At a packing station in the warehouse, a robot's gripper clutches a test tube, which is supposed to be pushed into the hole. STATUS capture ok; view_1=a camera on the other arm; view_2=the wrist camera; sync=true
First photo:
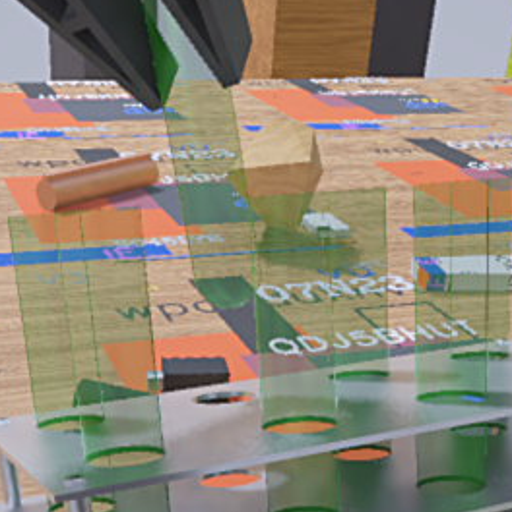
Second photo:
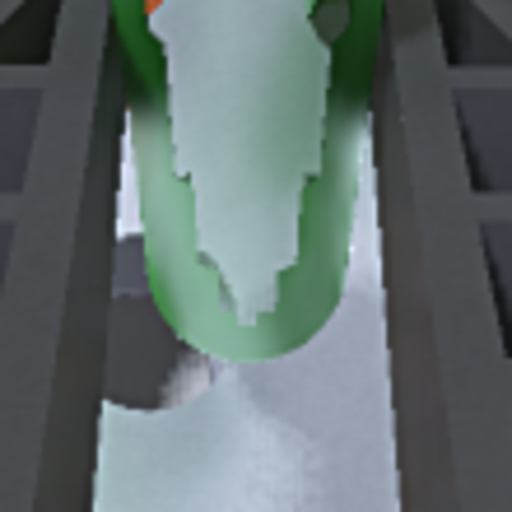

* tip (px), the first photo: (233, 307)
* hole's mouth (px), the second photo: (147, 320)
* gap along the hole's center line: 23.6 mm
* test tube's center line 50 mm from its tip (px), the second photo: (247, 92)
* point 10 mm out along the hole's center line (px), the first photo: (220, 359)
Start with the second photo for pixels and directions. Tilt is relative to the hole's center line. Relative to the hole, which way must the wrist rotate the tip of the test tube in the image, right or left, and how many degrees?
Left, 7 degrees
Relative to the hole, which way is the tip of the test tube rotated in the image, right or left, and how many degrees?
Right, 7 degrees
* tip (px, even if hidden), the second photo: (247, 287)
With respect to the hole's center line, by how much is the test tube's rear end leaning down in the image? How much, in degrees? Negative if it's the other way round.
-1
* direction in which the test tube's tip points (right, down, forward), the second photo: [-0.01, 0.40, 0.92]
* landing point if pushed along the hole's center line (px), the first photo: (240, 400)
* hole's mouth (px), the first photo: (223, 397)
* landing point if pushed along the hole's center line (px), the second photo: (215, 351)
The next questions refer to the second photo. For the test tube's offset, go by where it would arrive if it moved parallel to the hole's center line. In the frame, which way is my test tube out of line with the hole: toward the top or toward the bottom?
bottom
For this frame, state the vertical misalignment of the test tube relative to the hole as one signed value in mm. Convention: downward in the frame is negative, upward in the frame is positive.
-2.8 mm
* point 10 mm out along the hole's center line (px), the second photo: (157, 293)
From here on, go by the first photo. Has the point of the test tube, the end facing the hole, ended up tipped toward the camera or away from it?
Toward the camera
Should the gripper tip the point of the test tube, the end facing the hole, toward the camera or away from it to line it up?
Away from it
